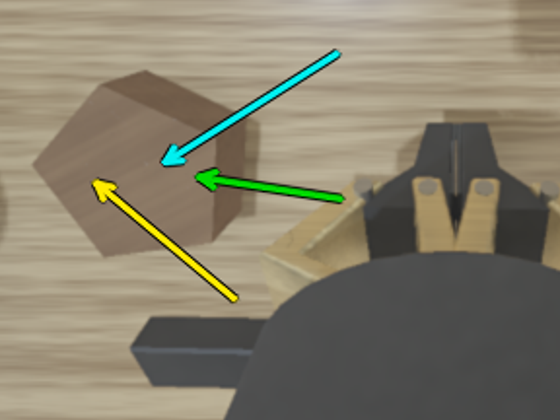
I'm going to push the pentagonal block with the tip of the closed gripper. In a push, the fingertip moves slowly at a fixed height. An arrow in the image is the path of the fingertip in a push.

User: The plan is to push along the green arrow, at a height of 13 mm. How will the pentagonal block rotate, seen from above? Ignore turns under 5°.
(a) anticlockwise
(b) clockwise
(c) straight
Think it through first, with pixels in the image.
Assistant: The push goes from [340, 198] to [199, 177].
In the image, it goes mostly left.
The center of mass is at [154, 166]. Projected to the push's height, it's at [144, 172].
The push's line passes through the center of mass.
Pushing left, through the center of mass, slides it with almost no turn.
Answer: c
